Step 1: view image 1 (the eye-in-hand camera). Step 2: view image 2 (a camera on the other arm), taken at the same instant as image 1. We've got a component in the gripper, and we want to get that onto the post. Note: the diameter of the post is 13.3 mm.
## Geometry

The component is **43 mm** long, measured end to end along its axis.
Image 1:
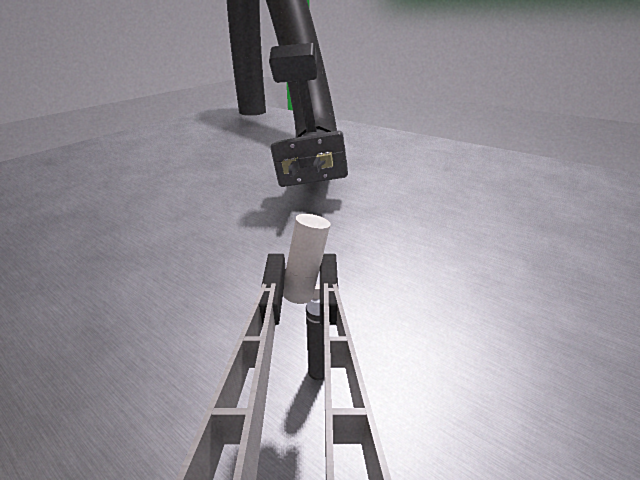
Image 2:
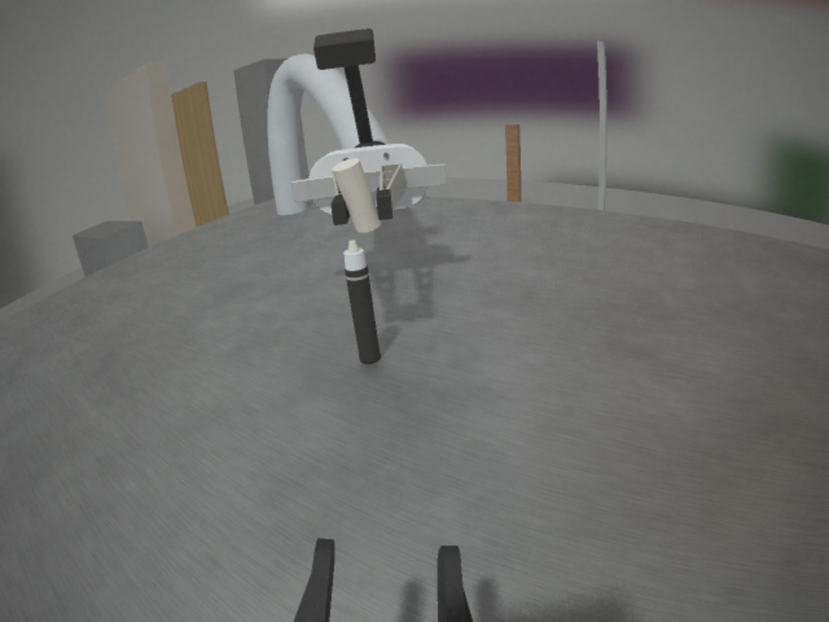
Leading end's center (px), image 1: (297, 294)
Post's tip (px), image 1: (317, 286)
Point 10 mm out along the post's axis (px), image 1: (317, 273)
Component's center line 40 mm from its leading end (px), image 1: (312, 225)
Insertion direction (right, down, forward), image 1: [0.00, 0.81, 0.58]
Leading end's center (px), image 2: (369, 225)
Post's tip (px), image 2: (352, 241)
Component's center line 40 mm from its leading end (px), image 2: (347, 168)
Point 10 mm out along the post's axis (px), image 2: (350, 225)
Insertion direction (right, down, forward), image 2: [0.08, 0.89, 0.45]
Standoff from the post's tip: 5.3 mm
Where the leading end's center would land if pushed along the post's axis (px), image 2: (370, 233)
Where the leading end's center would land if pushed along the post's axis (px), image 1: (297, 301)
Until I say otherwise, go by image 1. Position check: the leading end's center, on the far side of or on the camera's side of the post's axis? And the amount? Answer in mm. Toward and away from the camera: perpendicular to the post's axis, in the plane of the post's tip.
Camera's side, 10.7 mm
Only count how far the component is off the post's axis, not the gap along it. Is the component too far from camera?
No
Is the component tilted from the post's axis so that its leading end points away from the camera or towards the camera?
Towards
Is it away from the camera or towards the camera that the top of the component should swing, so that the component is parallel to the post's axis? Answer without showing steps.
Towards
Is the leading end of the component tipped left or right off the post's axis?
Left
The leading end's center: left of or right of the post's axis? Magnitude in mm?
Left, 11.2 mm
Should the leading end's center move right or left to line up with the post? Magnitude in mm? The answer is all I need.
Right, 11.2 mm
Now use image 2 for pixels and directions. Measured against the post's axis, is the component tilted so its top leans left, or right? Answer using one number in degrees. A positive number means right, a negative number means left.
-13
